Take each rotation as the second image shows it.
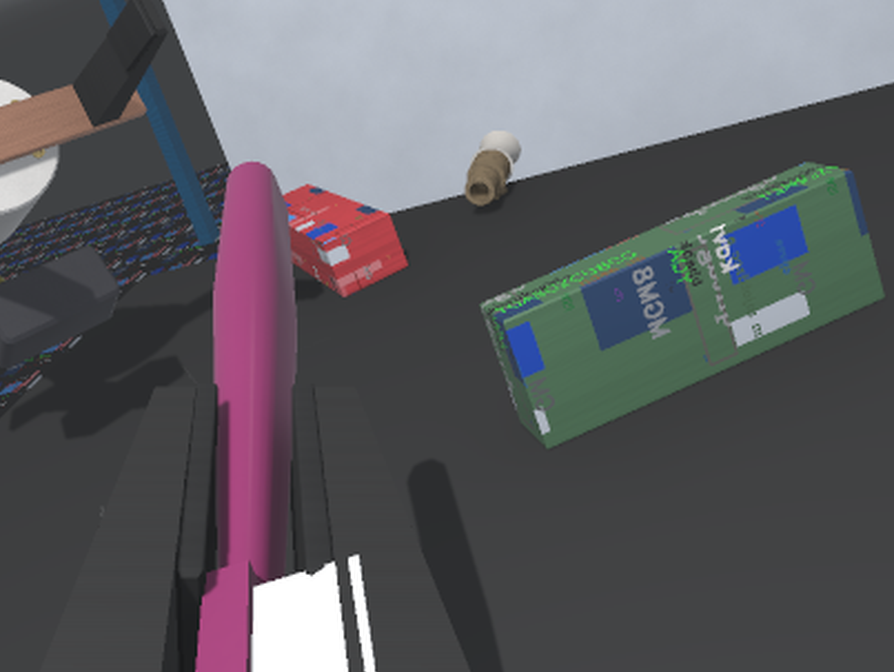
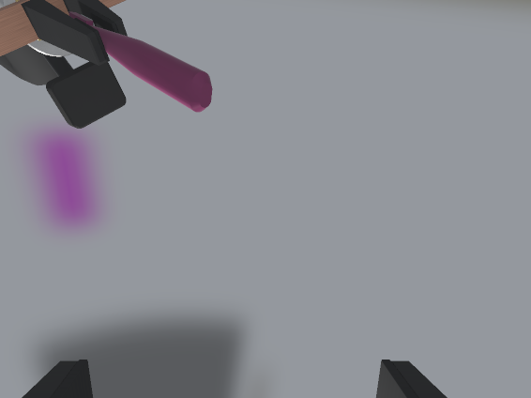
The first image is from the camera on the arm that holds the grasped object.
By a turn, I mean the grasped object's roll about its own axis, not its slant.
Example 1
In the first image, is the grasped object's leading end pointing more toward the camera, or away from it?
Away
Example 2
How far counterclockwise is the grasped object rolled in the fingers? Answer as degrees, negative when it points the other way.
-21
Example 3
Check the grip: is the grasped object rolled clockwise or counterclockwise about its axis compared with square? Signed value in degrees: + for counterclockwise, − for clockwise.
-21
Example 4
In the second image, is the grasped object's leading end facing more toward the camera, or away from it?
Toward
